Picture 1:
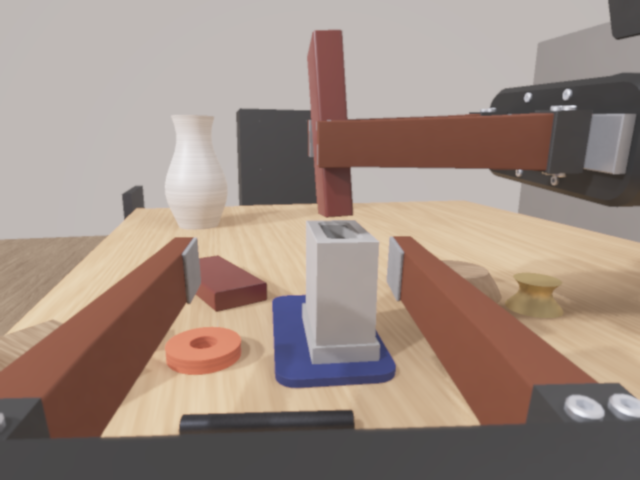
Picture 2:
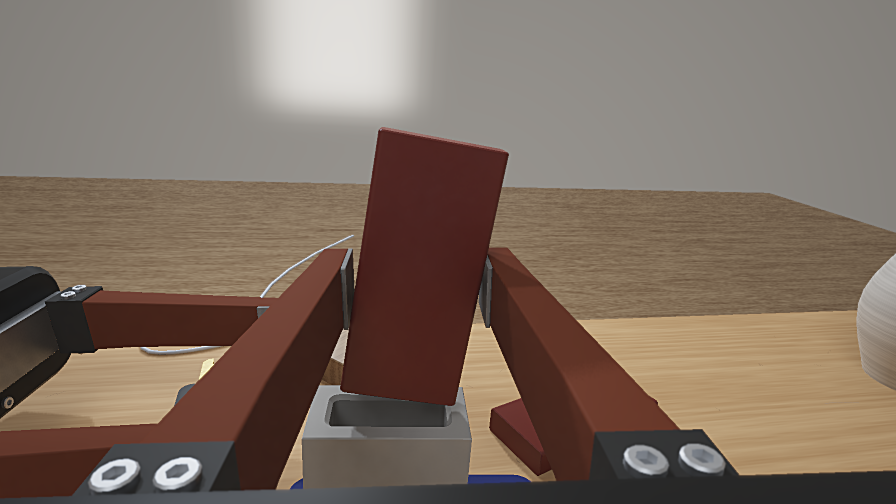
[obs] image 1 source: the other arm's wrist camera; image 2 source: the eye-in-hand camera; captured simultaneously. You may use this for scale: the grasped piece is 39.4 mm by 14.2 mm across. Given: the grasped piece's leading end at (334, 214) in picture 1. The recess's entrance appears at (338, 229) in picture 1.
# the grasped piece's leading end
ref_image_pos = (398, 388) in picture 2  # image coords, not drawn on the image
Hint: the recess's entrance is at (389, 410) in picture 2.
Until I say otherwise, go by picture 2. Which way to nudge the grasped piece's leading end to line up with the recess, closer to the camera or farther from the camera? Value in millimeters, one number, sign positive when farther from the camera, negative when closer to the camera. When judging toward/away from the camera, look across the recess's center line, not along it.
-2

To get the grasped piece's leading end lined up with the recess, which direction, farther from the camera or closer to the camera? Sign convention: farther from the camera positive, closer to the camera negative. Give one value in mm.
-2

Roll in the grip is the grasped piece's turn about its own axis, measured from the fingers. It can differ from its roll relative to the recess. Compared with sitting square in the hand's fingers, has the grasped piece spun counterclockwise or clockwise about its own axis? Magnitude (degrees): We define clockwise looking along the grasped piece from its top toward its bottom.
0 degrees

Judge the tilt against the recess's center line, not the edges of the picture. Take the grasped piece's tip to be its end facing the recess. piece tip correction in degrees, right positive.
7

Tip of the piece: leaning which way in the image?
Left

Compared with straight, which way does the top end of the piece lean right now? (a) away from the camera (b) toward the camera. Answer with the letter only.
a

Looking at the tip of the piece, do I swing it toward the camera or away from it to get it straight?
Away

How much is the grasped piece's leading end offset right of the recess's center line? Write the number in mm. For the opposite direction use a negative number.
3

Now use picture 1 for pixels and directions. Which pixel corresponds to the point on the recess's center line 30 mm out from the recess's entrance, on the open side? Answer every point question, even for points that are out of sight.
(340, 172)

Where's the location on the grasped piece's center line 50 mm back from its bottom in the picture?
(328, 118)

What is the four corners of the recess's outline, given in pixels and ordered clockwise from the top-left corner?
(319, 222), (345, 222), (360, 237), (330, 238)

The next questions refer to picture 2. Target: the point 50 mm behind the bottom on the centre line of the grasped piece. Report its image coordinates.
(423, 253)

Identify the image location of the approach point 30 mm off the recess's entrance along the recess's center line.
(392, 333)

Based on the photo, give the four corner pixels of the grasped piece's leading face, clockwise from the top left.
(345, 372), (451, 386), (454, 406), (340, 391)

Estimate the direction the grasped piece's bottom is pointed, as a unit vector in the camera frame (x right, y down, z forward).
[-0.18, 0.95, 0.26]

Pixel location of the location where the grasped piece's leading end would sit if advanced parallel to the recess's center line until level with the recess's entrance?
(397, 406)

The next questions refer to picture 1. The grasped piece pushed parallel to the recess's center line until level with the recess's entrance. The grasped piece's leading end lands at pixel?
(334, 228)

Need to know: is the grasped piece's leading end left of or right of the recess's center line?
left
